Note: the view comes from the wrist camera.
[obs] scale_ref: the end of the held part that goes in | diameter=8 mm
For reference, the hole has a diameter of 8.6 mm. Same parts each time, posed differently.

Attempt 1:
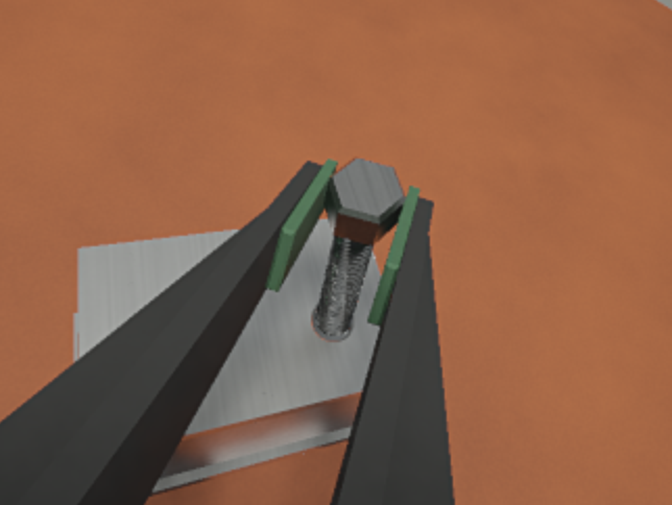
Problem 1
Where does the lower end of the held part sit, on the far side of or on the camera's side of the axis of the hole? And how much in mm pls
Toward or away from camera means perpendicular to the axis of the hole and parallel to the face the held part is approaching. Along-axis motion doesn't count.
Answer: 0 mm
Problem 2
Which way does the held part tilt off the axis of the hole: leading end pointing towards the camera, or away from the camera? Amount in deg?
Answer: Away, 2.9 deg
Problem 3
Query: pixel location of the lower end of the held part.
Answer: x=333, y=319

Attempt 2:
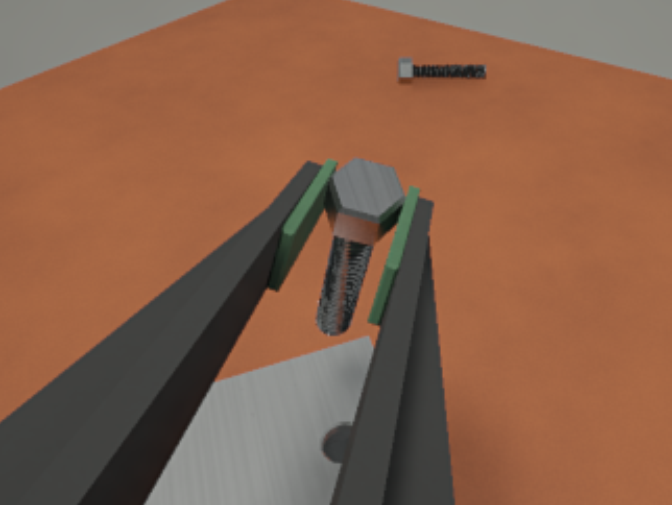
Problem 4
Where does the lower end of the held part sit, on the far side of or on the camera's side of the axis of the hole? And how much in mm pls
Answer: Far side, 12 mm
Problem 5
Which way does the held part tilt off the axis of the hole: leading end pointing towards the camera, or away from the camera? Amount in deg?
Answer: Away, 17.6 deg
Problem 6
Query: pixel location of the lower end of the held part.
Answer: x=333, y=319

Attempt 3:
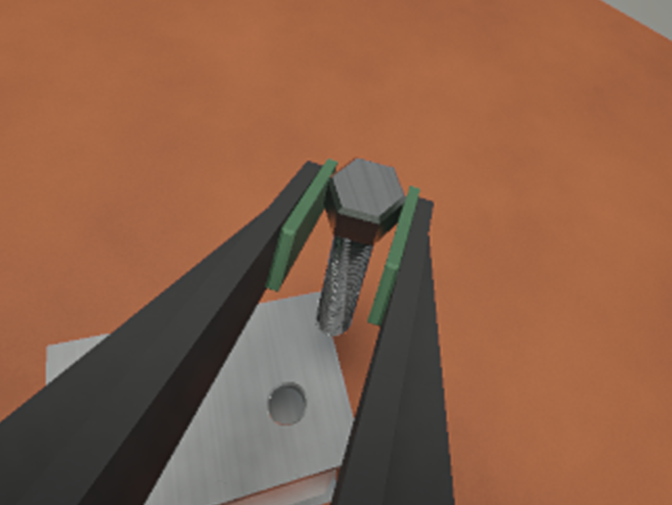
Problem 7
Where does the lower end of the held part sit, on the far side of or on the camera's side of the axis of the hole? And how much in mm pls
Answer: Far side, 8 mm
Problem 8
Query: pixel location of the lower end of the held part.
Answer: x=333, y=319

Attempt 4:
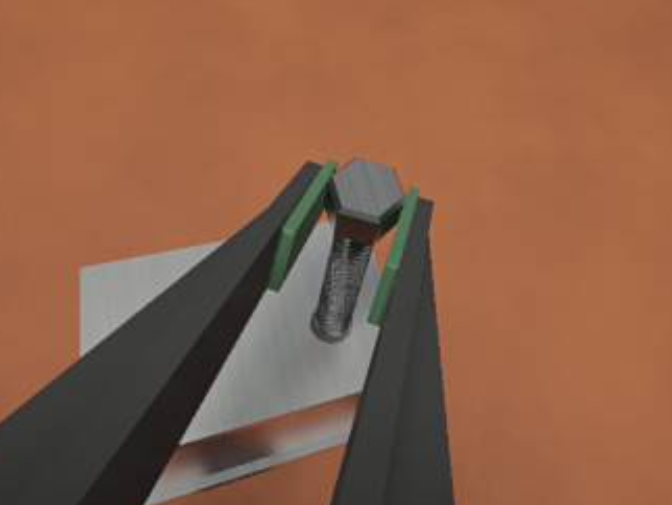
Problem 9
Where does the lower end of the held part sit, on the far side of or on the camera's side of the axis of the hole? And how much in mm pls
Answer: 0 mm
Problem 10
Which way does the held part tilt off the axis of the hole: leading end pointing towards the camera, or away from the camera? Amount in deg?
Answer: Away, 0.1 deg
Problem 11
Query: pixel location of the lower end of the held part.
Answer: x=332, y=318

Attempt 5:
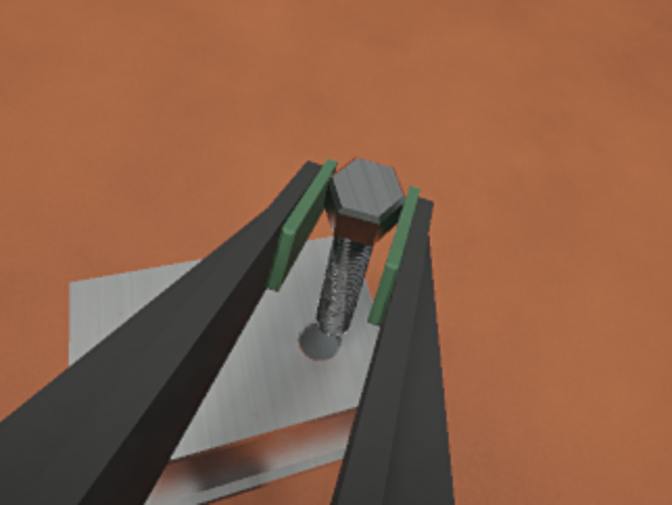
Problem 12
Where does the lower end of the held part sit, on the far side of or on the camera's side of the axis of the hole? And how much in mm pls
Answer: Far side, 2 mm
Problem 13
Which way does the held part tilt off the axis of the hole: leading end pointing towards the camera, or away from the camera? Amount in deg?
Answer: Away, 1.8 deg
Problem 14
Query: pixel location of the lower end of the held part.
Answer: x=333, y=319

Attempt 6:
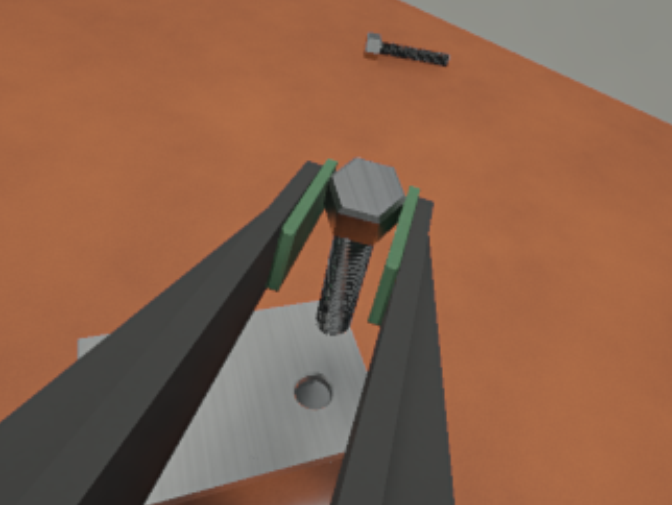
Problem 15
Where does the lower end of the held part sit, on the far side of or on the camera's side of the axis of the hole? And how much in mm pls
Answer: Camera's side, 1 mm
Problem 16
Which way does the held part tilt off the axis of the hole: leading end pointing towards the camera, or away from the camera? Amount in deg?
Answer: Away, 13.9 deg
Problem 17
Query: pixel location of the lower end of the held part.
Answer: x=333, y=319

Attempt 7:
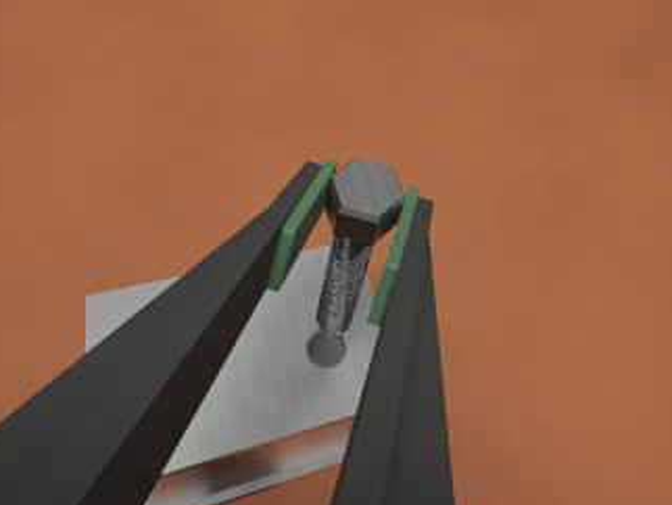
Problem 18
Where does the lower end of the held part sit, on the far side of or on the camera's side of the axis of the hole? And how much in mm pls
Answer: 0 mm
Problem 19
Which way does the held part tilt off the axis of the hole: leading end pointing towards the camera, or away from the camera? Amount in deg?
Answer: Away, 0.2 deg
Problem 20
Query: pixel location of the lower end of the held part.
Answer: x=333, y=319

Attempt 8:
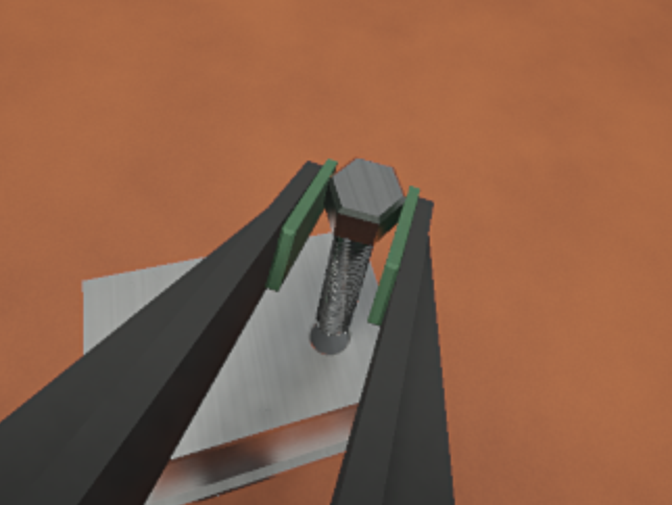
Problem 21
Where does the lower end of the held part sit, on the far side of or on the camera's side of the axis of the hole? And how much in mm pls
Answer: 0 mm
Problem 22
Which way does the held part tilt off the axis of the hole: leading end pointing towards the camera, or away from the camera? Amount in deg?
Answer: 0.0 deg
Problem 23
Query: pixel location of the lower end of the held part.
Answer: x=333, y=319
